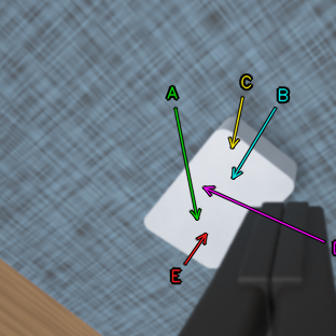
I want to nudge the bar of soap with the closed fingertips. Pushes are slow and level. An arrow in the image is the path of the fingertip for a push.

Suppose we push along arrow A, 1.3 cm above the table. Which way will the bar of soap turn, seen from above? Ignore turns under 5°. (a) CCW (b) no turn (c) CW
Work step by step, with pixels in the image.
The push goes from (175, 108) to (197, 218).
In the image, it goes mostly down.
The center of mass is at (222, 194).
The push's line passes left of the center of mass.
Pushing down, left of the center of mass, turns it counterclockwise.
Answer: a
